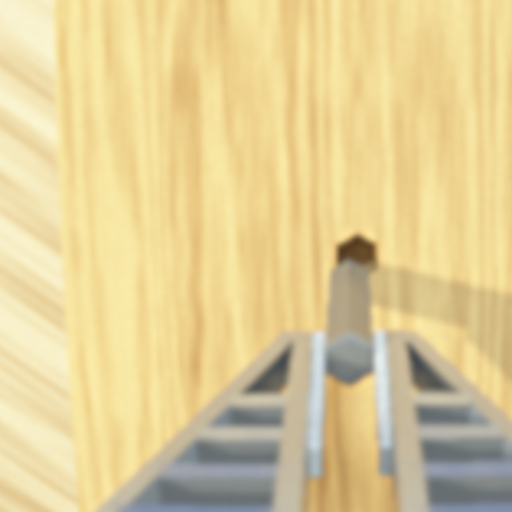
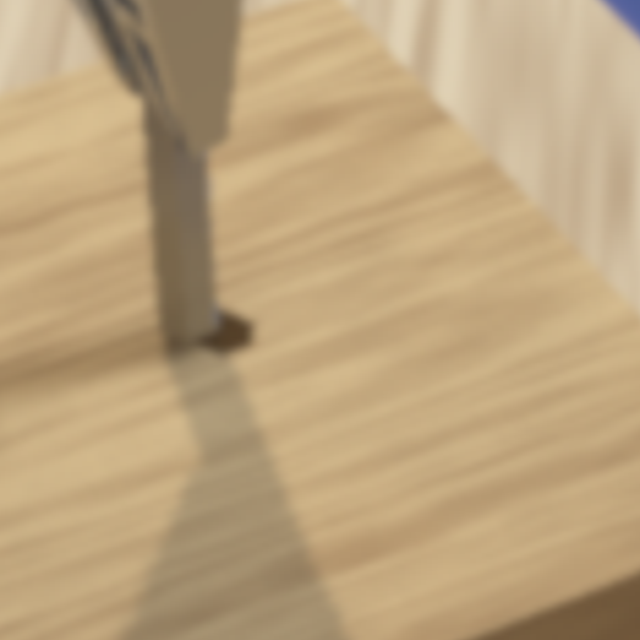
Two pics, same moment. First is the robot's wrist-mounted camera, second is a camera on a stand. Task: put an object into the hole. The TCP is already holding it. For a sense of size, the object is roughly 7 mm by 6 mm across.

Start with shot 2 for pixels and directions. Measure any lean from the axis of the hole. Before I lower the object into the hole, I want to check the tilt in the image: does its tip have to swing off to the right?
No
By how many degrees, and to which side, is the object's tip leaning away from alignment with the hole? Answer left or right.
5.1 degrees, right
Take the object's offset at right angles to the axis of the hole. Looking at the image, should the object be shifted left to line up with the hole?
No
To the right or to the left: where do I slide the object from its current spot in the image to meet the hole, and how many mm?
To the right, 4 mm
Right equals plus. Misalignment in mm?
-4 mm
